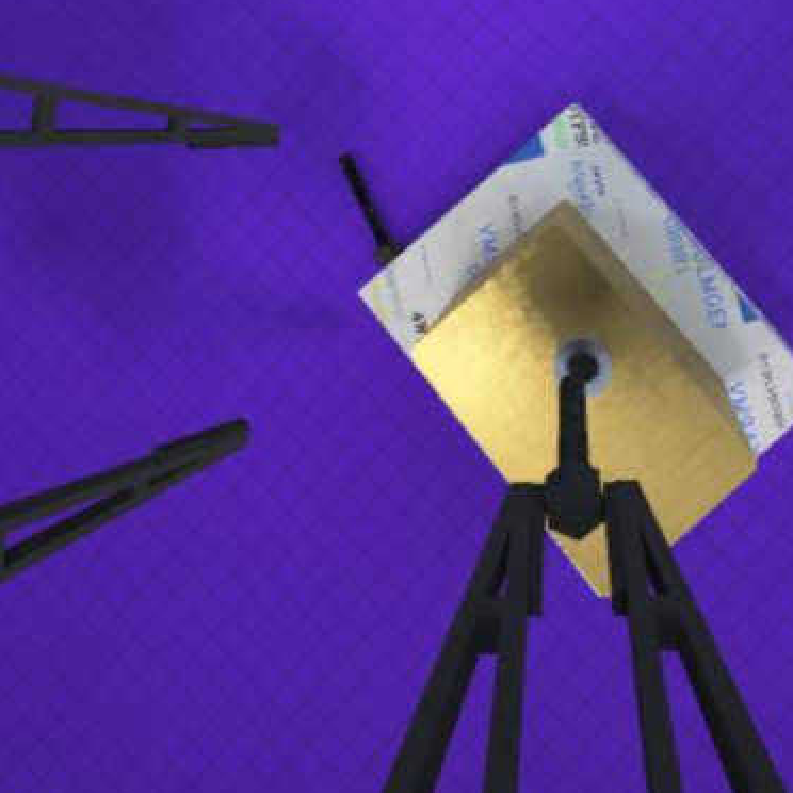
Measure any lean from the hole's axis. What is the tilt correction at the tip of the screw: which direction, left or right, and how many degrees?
Right, 3°
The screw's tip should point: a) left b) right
b
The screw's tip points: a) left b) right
a
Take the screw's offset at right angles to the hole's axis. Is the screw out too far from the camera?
Yes
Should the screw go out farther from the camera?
No
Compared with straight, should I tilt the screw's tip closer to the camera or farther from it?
Farther from the camera.
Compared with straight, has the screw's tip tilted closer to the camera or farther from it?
Closer to the camera.
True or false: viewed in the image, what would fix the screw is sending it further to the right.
True
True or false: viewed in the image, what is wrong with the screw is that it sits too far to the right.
False
